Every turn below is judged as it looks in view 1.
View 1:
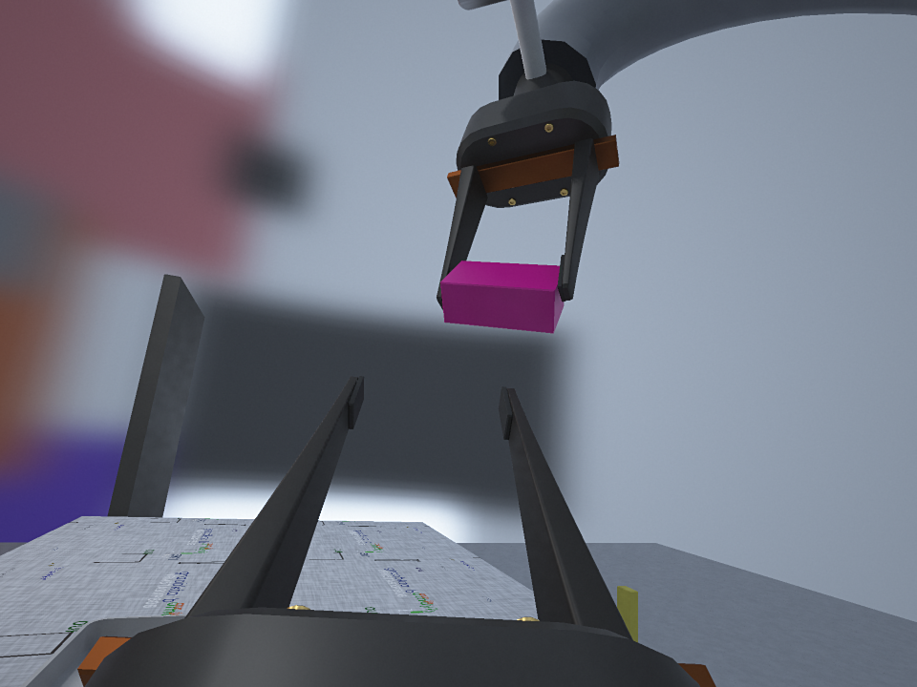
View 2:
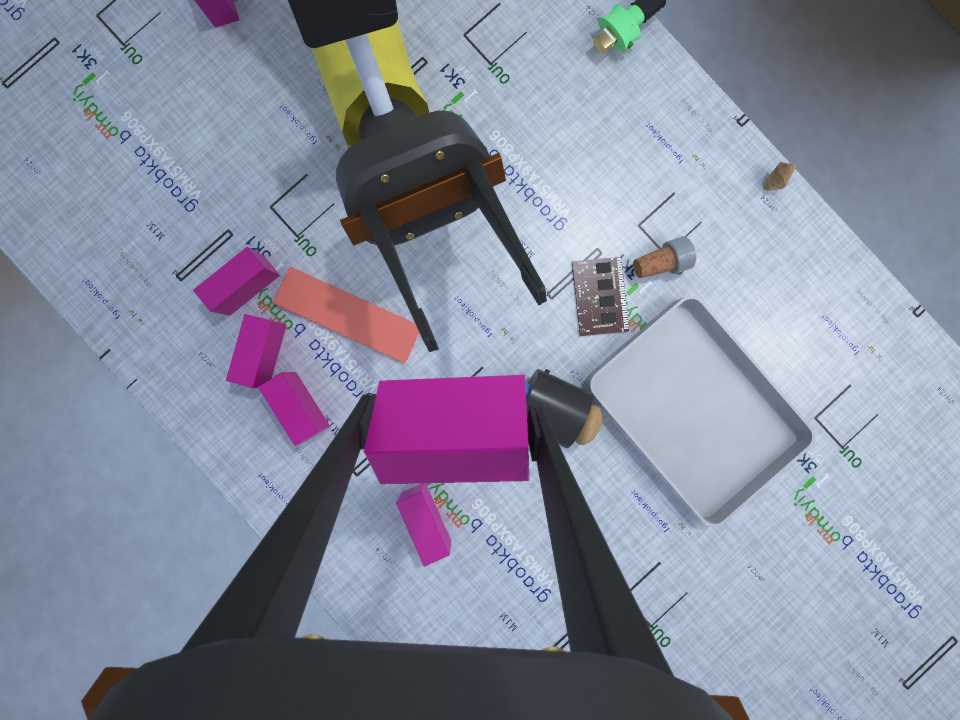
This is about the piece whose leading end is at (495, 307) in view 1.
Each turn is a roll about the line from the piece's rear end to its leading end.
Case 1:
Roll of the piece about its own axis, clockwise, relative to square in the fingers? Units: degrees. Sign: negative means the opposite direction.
10

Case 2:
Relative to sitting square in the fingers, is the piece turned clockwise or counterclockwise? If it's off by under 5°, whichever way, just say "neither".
Clockwise
